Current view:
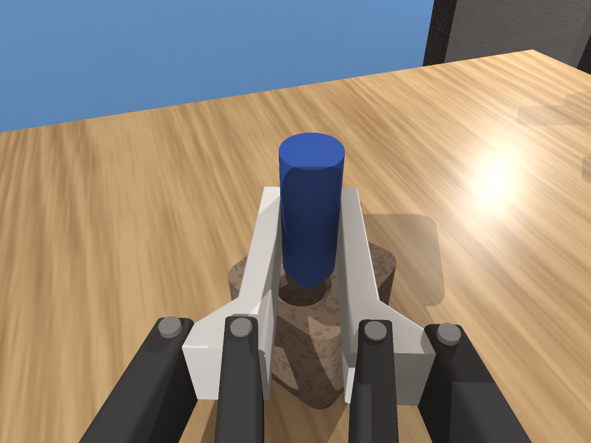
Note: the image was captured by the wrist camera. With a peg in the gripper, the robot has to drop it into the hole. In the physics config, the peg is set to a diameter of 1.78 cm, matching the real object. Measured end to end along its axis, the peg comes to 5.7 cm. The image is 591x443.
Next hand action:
Tilt the peg's rear end 3.1 degrees away from the camera, pivoting on its bottom. Move the peg 0.0026 m left and 0.0097 m away from the camera. Then guide it straight in.
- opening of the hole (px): [301, 283]
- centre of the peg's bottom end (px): [308, 283]
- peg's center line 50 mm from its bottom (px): [311, 169]
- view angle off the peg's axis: 38.9 degrees
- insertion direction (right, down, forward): [0.01, 0.76, 0.64]
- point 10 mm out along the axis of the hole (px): [301, 265]
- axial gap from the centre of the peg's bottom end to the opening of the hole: 0.0110 m
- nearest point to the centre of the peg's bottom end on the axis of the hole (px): [301, 263]
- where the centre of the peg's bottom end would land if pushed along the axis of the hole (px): [308, 303]
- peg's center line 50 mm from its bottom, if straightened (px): [310, 164]
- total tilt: 3.1 degrees
